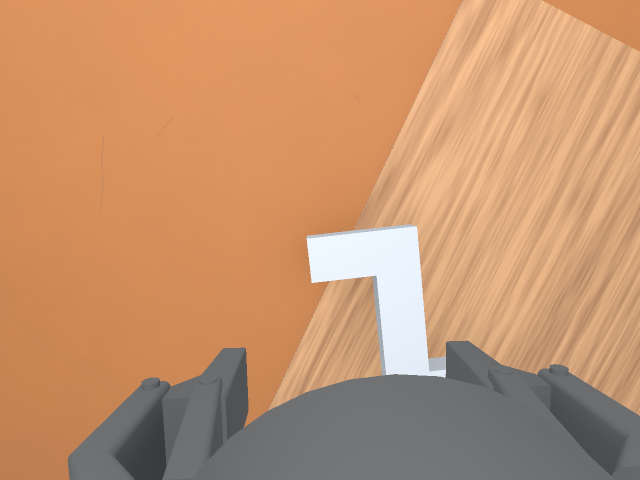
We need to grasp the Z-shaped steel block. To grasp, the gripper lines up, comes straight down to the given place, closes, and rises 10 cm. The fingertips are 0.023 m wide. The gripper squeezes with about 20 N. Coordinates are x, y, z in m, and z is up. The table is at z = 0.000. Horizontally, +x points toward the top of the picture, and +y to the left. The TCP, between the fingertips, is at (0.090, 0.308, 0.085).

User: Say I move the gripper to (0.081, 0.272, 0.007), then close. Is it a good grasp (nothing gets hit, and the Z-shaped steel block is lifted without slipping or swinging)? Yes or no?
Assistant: Yes

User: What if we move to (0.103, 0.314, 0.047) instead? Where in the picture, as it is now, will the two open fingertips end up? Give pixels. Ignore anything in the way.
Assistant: (246, 310) and (403, 305)

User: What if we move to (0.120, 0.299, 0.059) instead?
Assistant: (278, 277) and (448, 272)

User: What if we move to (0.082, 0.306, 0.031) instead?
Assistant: (269, 344) and (412, 339)
